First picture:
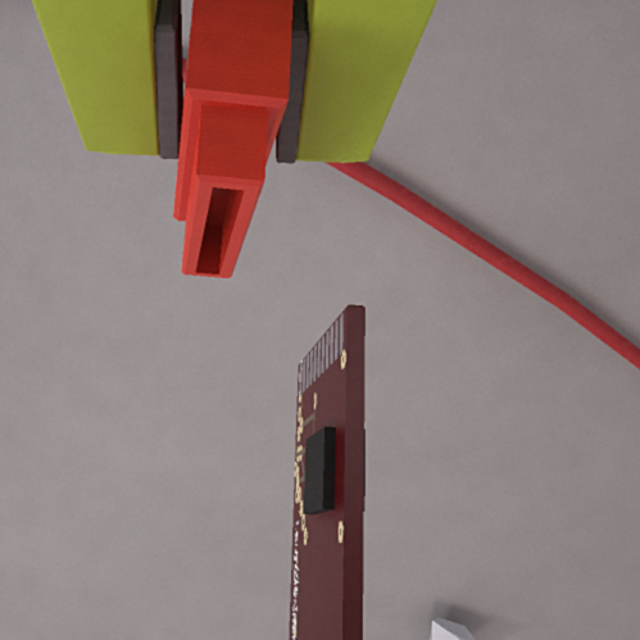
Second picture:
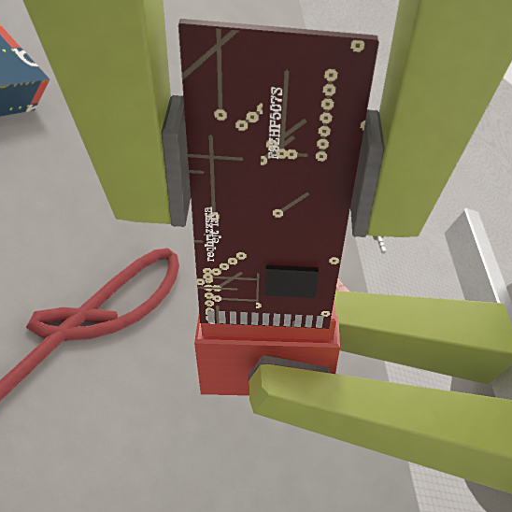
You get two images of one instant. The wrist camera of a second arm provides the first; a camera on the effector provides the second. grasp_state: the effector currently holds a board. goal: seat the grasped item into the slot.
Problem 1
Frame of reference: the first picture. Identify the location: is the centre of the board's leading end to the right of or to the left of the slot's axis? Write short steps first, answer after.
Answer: Tip at [327, 338], slot at [216, 237]
Gap along the axis ≈ 9.3 mm
Pushed straight in, it lands at [329, 249]
Its miss has a component of 113.6 px to the right
Scale that way ≈ 9.86 px/mm
Offset = 113.6 / 9.86 = 11.5 mm
Answer: Right
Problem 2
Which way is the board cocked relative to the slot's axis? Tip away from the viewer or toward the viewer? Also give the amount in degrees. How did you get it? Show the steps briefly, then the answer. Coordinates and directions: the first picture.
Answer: If it were straight, the board would be seen about 77° from end-on
It's seen about 76° from end-on
Its rear end leans 77 - 76 = 1° toward the viewer, so its tip points away from the viewer
Answer: Away, 1 degree
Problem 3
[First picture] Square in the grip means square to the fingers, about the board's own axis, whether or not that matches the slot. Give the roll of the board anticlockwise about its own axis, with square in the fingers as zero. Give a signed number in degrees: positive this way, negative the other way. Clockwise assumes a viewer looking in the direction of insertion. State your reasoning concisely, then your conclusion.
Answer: Across its tip, its midline runs from [319, 337] to [335, 338]
Square in the fingers, that would run from [319, 337] to [335, 338]
So it's rolled about 0°
Answer: 0
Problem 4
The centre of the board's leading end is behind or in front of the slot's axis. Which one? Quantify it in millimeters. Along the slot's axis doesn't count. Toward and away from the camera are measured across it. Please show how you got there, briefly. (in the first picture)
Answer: The first picture: tip at [327, 338], slot at [216, 237]
The second picture: tip at [265, 323], slot at [269, 307]
Let g be the gap along the axis, d the offset away from the first picture's camera, and s the offset to the right in the first picture
s ≈ 11.5 mm
In the first picture it looks 9.2 mm out along the axis: 0.94 g + 0.34 d - 0.02 s = 9.2
In the second picture it looks -0.7 mm across the axis (right is positive): -0.99 d + 0.11 s = -0.7
Solving: g = 9.3 mm, d = 2.0 mm
Answer: Behind, 2.0 mm
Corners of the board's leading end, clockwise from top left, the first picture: [347, 303], [365, 305], [312, 364], [298, 363]
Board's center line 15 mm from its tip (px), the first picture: [323, 494]
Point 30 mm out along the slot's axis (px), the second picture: [271, 198]
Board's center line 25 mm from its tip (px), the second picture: [270, 225]
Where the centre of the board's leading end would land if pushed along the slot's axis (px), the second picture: [264, 352]
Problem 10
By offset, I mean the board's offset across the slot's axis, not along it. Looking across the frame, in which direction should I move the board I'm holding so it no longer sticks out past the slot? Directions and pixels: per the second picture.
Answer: To the right.
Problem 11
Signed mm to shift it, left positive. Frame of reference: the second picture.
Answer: -0.7 mm
